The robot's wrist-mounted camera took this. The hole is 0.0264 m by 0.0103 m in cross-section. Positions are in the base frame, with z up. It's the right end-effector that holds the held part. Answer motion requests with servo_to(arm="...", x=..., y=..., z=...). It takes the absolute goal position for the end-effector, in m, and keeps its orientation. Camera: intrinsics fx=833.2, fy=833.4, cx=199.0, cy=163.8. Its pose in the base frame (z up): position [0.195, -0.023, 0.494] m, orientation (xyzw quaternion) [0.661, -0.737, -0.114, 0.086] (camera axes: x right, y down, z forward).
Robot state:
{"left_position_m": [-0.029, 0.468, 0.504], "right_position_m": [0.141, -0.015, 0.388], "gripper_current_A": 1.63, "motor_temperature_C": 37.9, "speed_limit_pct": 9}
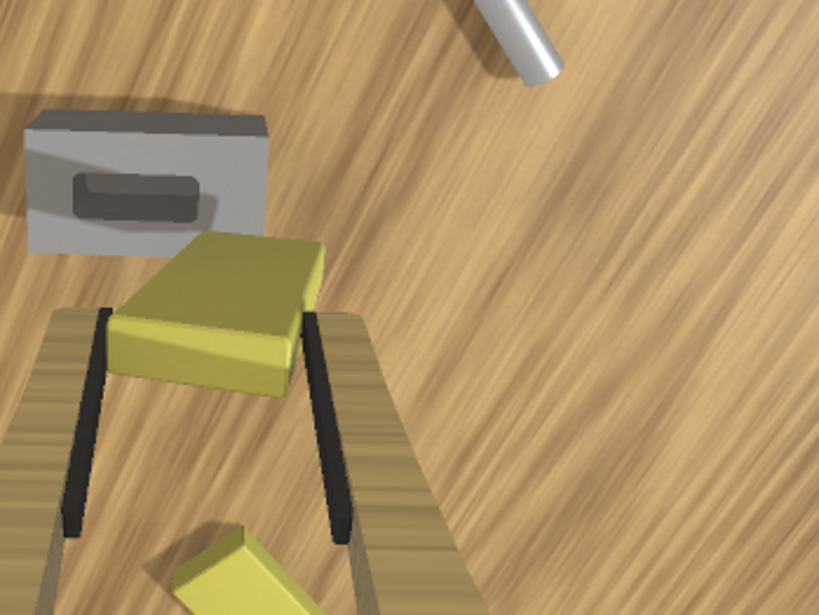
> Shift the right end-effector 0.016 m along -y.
servo_to(arm="right", x=0.141, y=-0.031, z=0.388)
